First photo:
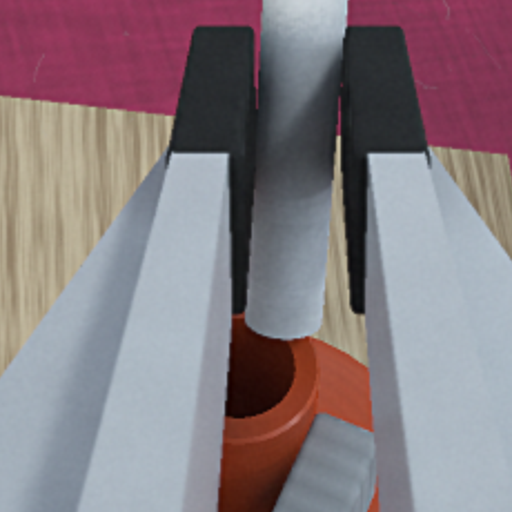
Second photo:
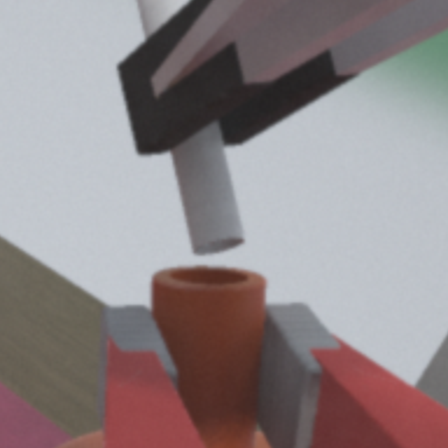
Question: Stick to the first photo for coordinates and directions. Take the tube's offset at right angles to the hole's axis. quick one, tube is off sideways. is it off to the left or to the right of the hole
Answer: to the right
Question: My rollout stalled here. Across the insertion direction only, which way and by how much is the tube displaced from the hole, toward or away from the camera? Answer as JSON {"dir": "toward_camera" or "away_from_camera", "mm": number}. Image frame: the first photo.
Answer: {"dir": "away_from_camera", "mm": 3.9}
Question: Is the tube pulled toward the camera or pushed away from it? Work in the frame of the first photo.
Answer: pushed
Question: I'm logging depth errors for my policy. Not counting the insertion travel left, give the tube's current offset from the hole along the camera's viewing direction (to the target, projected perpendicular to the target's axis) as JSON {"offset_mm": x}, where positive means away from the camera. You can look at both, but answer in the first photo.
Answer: {"offset_mm": 3.9}
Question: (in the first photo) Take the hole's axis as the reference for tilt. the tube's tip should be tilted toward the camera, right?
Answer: no
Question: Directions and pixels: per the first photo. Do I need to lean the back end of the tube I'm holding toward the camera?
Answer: Yes.
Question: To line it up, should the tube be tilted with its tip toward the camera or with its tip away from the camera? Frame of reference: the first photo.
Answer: Tilt it 28° with its tip away from the camera.
